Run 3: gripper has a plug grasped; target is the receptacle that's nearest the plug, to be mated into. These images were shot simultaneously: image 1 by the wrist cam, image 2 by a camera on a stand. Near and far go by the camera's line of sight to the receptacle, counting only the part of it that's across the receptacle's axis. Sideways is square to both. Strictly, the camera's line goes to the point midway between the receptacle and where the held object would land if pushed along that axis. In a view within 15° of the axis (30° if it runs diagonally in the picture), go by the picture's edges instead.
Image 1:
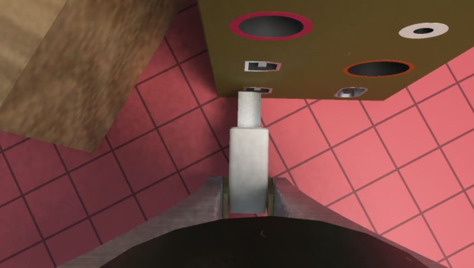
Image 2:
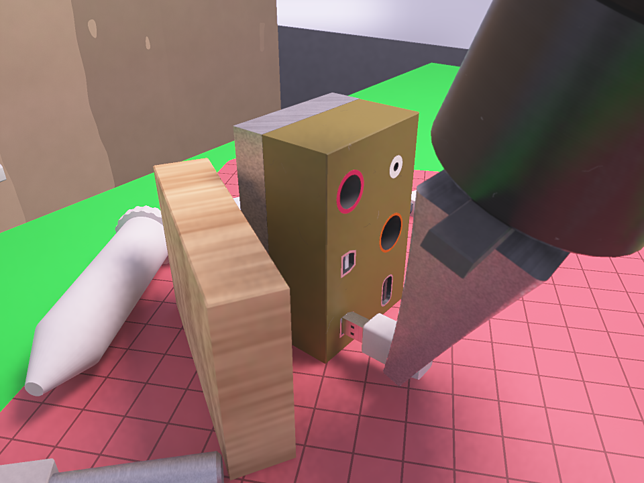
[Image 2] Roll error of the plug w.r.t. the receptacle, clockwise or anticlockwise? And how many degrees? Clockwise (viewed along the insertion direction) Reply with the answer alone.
clockwise, 0.5°
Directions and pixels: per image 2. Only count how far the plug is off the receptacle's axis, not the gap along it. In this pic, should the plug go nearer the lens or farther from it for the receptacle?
Farther
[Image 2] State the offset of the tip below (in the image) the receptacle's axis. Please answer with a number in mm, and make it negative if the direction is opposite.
-1.0
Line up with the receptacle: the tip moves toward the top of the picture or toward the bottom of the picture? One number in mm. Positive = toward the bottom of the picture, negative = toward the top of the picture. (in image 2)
1.0
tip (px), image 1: [249, 93]
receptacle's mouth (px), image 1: [257, 90]
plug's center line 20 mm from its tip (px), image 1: [248, 154]
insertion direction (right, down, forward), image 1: [0.02, -0.99, 0.11]
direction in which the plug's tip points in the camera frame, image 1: [0.02, -0.99, 0.11]
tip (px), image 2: [346, 320]
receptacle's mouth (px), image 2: [346, 323]
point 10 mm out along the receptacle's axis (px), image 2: [365, 332]
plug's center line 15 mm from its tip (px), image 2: [376, 335]
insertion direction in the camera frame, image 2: [-0.77, -0.32, 0.55]
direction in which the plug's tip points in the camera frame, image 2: [-0.77, -0.32, 0.55]
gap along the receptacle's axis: 2.0 mm
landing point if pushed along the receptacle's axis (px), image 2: [343, 318]
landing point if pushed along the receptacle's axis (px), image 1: [249, 87]
